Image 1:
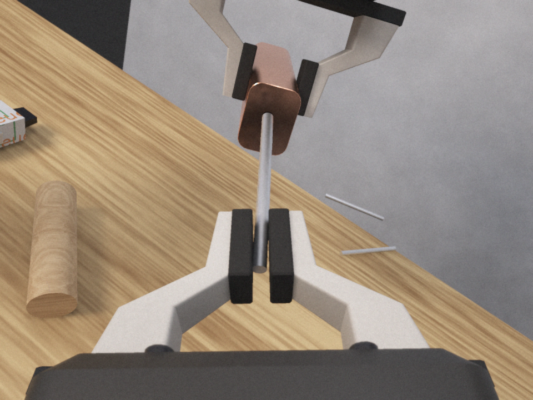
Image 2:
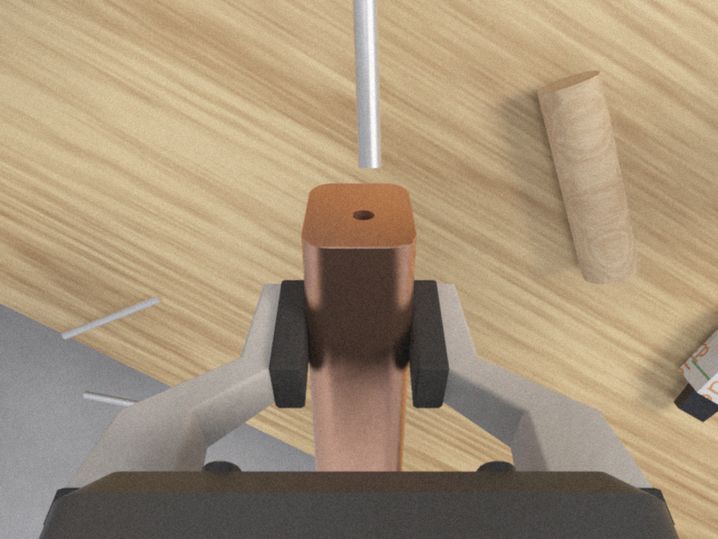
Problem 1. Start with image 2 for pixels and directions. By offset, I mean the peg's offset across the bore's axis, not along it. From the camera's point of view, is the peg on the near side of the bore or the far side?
The near side.

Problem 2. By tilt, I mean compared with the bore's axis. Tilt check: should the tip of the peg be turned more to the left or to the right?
left

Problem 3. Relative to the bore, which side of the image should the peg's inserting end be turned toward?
Left

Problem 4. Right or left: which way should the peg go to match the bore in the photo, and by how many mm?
Left, 1 mm

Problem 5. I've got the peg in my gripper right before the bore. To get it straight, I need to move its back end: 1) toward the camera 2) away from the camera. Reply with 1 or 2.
1

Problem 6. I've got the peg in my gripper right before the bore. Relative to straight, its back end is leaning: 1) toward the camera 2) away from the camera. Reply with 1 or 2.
2
